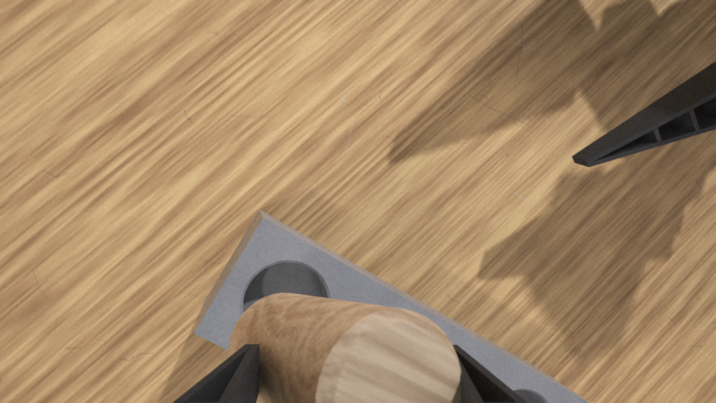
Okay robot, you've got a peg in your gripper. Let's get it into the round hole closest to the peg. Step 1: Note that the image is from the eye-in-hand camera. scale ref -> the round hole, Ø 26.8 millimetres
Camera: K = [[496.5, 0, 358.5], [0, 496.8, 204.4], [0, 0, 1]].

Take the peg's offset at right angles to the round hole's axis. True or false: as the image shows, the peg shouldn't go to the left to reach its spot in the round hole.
True

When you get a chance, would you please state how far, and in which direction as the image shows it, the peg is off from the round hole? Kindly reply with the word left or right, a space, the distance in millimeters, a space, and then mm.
left 4.6 mm

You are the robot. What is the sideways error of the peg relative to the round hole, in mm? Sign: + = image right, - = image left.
-4.6 mm

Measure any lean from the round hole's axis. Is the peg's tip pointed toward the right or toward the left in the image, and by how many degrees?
Toward the left, 17°

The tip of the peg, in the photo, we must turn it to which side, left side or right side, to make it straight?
right

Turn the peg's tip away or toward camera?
toward

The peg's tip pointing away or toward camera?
away
